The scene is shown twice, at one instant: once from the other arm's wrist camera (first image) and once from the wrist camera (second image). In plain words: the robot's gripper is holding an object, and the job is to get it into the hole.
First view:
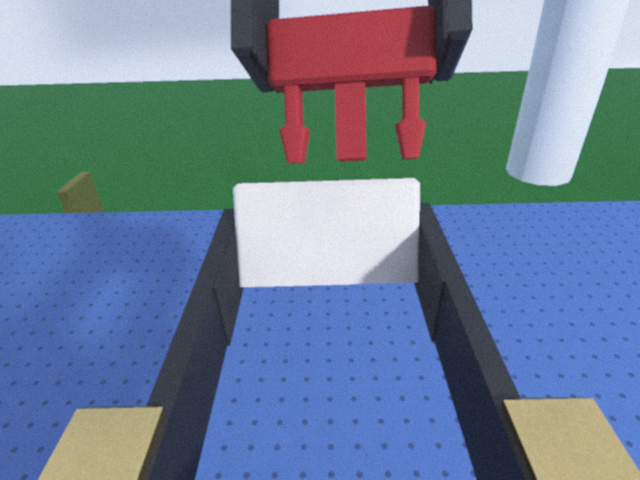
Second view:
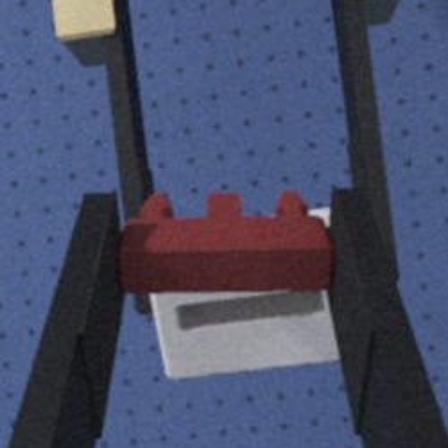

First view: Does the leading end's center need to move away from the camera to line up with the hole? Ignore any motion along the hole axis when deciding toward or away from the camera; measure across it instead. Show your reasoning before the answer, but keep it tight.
The first view: leading end at (351, 160), hole at (339, 180)
The second view: leading end at (224, 206), hole at (249, 310)
Let g be the gap along the axis, d the offset away from the first view's camera, and s the offset to the right in the first view
s ≈ 3.7 mm
In the first view it looks 4.7 mm out along the axis: 1.0 g = 4.7
In the second view it looks -22.4 mm out along the axis: 0.48 g + 0.88 d = -22.4
Solving: g = 4.7 mm, d = -28.0 mm
=> yes

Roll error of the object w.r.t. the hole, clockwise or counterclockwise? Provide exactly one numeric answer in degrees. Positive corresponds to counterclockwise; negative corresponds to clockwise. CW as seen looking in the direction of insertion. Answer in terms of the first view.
-7

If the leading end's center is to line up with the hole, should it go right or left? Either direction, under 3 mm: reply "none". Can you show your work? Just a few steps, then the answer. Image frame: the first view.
Leading end at (351, 160), hole at (339, 180)
Gap along the axis ≈ 4.6 mm
Pushed straight in, it lands at (352, 179)
Its miss has a component of 13.2 px right
Scale that way ≈ 3.6 px/mm
Offset = 13.2 / 3.6 = 3.7 mm
=> left

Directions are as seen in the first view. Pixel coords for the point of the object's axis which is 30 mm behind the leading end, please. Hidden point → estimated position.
(349, 28)

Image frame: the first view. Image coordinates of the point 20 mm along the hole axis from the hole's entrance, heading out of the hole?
(337, 114)

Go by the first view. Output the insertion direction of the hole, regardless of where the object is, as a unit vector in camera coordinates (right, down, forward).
[0.03, 0.99, 0.14]

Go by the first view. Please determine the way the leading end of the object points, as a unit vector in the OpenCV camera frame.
[0.03, 0.99, 0.14]

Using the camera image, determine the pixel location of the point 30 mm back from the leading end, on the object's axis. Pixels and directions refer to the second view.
(225, 265)

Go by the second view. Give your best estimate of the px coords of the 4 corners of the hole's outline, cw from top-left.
(174, 305), (322, 287), (325, 314), (179, 331)

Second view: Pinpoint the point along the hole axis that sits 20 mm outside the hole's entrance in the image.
(253, 355)

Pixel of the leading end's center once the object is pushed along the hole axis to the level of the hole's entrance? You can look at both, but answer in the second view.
(224, 199)
